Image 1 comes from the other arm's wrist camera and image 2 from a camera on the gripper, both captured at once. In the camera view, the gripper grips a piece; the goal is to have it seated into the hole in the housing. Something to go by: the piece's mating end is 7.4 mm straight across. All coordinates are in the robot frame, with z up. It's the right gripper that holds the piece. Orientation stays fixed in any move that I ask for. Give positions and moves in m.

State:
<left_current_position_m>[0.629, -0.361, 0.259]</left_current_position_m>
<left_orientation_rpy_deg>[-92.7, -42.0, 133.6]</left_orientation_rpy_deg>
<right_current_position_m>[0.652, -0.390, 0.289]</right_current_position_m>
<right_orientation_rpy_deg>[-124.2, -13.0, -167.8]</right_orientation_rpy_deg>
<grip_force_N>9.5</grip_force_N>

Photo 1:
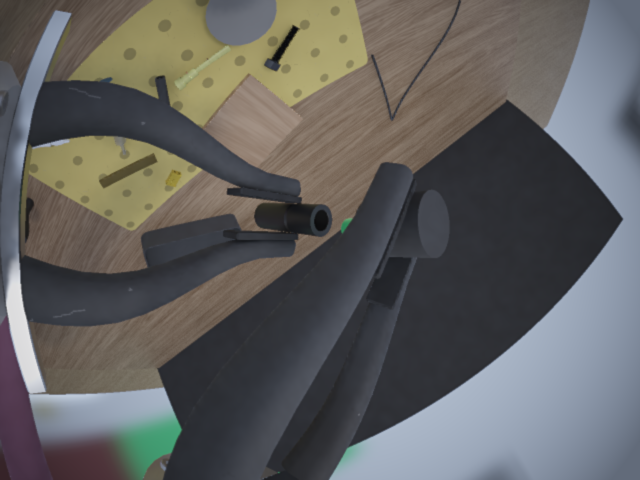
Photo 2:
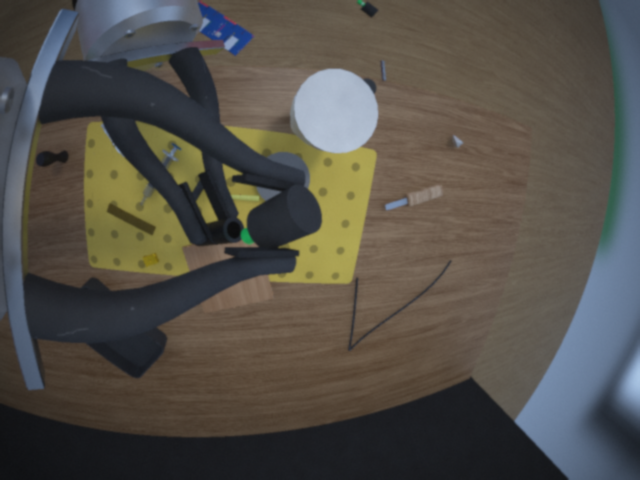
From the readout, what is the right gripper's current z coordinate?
0.289 m
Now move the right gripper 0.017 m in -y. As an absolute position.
[0.652, -0.407, 0.289]
